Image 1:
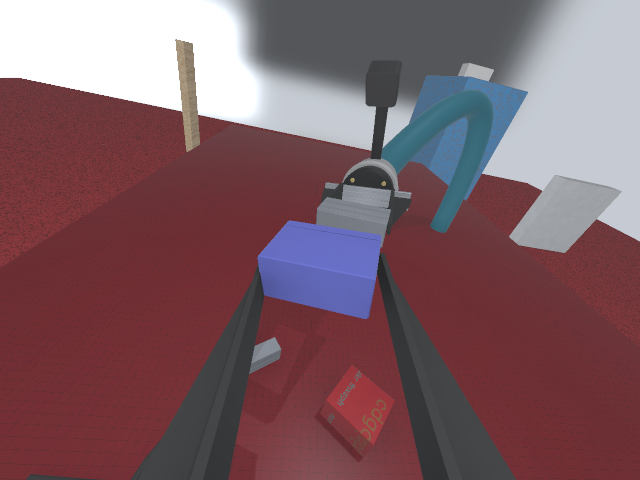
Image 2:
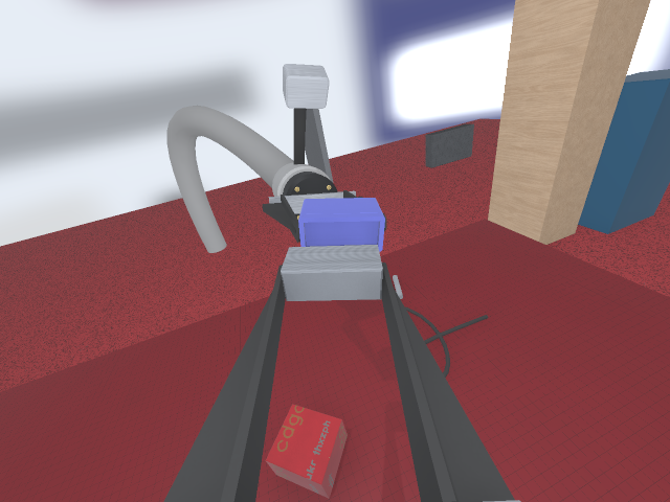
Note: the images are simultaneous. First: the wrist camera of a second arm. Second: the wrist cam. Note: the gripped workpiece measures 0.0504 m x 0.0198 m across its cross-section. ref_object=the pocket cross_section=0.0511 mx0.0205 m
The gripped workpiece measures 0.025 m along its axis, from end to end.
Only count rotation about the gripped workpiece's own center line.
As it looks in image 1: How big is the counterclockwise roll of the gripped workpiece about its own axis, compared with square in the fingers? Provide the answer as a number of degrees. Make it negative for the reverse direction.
-2
